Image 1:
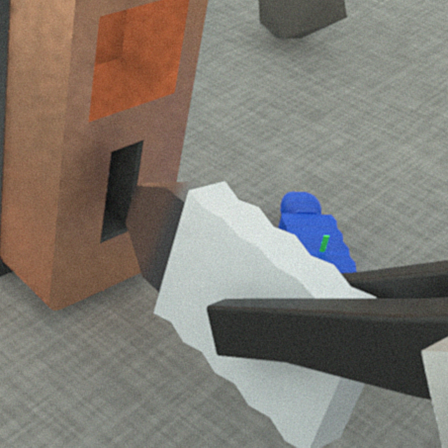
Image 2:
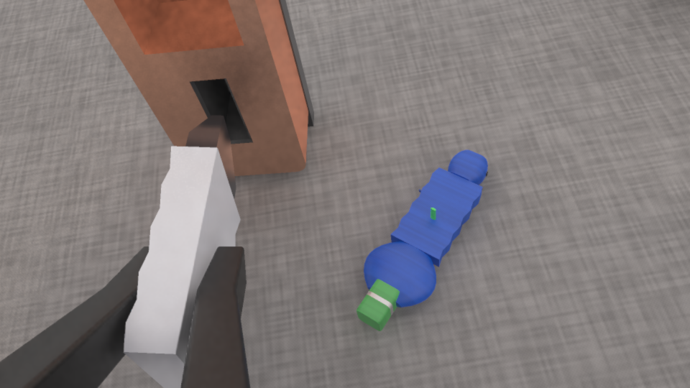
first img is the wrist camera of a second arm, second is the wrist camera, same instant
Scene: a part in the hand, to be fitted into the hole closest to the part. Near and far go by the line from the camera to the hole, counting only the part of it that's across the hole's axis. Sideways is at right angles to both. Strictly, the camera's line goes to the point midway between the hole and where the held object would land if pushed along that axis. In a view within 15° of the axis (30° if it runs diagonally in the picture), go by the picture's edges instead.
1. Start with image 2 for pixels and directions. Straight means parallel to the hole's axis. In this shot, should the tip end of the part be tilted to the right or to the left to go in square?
It should be tilted to the left.
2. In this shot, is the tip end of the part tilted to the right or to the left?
It's tilted to the right.
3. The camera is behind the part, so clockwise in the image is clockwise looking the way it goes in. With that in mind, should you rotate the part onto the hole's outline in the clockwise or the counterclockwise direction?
Rotate it in the counterclockwise direction.
